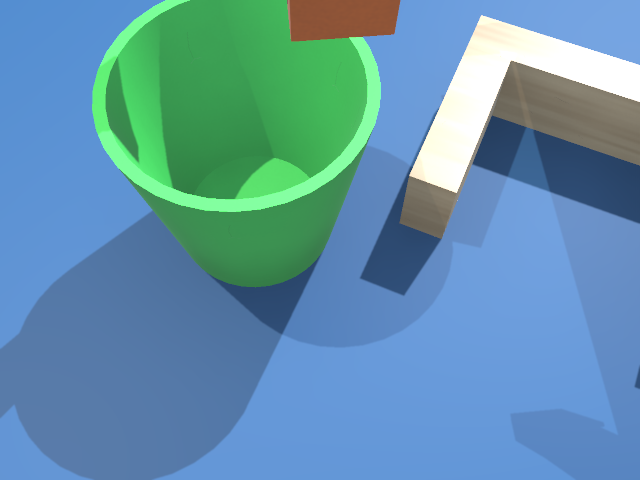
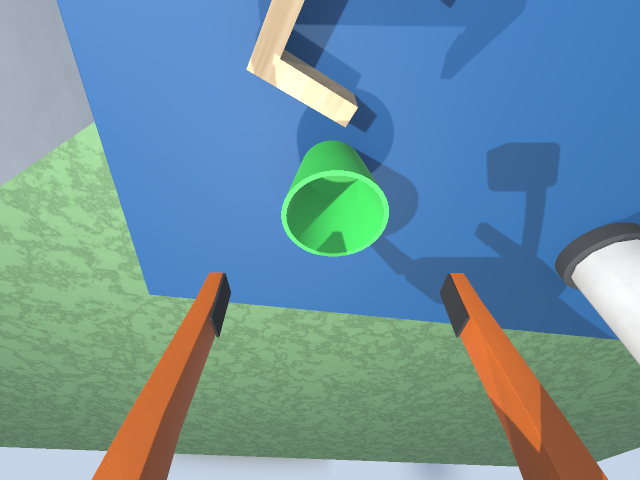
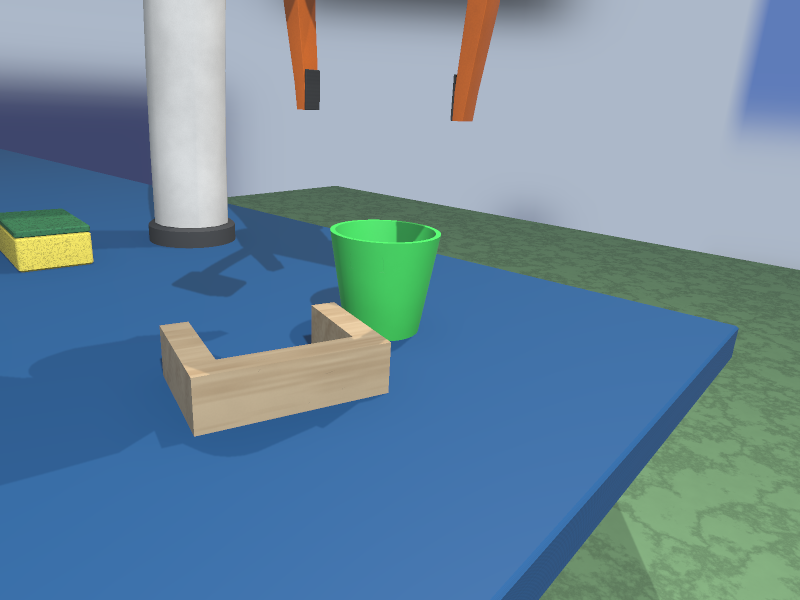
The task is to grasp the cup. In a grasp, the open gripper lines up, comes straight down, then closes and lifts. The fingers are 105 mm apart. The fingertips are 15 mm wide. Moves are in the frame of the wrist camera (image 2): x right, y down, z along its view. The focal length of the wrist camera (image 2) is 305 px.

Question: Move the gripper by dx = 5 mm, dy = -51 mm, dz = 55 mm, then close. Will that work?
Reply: No

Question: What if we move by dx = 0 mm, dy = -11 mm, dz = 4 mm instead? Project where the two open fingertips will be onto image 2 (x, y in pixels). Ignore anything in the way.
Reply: (231, 258) and (439, 259)

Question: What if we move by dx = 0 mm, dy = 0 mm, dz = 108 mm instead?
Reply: (267, 264) and (391, 265)
